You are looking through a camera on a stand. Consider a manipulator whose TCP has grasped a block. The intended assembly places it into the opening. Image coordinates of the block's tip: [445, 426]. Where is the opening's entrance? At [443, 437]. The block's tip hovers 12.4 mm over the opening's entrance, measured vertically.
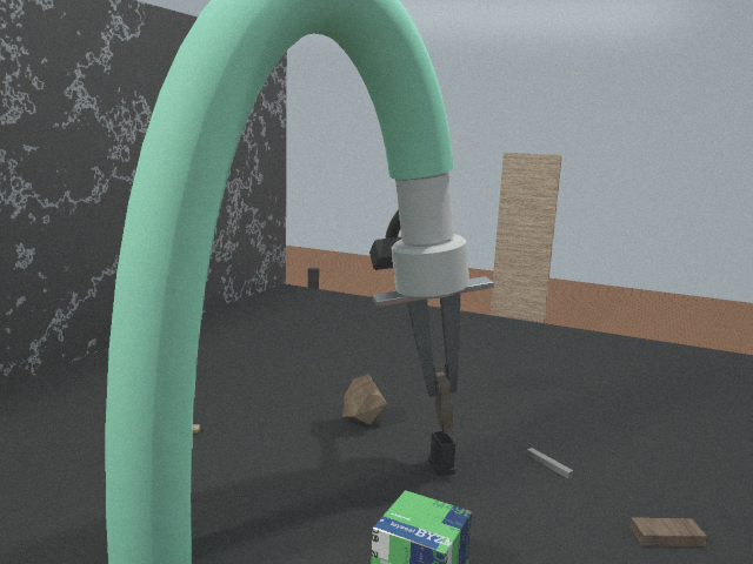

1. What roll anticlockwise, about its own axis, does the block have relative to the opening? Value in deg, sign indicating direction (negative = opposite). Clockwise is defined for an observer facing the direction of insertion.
-4

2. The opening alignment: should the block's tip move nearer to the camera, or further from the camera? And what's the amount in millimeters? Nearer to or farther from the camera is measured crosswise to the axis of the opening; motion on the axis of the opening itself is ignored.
Unclear from this view: probably between 10.0 mm nearer and 2.0 mm further. A closer look or another angle would help.

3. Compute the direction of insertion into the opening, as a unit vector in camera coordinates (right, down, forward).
[-0.04, 0.97, 0.23]

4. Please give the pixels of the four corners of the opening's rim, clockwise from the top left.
[433, 431], [444, 430], [454, 443], [442, 444]

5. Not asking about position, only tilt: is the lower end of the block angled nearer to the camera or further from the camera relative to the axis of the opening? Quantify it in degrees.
4° further

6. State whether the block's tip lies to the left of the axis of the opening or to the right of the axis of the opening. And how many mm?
1.3 mm right

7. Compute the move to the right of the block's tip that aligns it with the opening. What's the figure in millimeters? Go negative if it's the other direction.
-1.3

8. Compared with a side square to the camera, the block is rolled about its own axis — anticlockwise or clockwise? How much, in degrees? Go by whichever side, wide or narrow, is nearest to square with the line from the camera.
14° anticlockwise

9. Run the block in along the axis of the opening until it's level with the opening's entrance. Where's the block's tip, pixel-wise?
[444, 437]

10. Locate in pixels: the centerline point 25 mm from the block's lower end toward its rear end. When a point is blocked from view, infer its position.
[443, 405]

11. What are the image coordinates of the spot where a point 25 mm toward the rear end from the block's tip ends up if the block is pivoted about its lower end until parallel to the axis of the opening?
[447, 404]

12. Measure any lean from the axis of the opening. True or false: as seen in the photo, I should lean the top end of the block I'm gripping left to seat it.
False

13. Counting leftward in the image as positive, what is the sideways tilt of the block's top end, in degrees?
8°
